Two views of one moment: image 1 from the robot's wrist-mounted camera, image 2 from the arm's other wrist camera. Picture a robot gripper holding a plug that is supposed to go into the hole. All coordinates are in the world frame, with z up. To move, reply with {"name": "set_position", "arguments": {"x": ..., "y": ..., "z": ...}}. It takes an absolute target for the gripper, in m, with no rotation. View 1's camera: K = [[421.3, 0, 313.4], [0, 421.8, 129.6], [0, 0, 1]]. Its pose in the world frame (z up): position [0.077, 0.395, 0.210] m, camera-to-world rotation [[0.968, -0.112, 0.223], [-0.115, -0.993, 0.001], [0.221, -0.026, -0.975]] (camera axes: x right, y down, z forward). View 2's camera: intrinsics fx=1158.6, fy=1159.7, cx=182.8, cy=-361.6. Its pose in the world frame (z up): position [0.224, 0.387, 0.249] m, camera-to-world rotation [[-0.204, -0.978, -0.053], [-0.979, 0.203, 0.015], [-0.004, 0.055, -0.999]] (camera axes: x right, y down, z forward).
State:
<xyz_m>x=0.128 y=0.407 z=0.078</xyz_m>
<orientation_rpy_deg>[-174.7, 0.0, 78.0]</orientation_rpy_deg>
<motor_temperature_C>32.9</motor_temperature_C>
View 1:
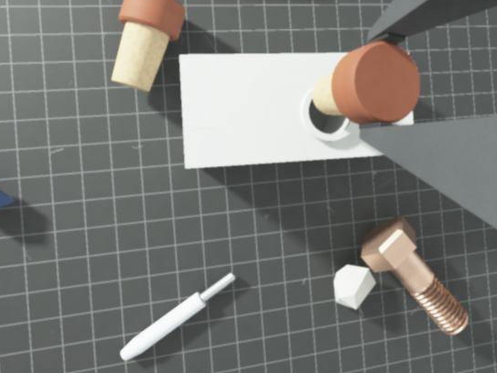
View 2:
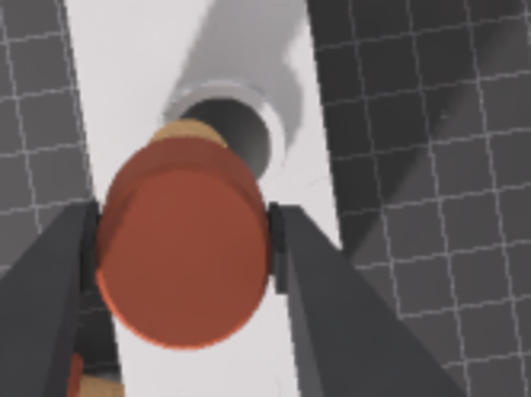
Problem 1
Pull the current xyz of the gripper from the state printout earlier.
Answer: x=0.128 y=0.407 z=0.078
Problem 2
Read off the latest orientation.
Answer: [-174.7, 0.0, 78.0]
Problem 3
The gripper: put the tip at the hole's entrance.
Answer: {"name": "set_position", "arguments": {"x": 0.128, "y": 0.401, "z": 0.074}}
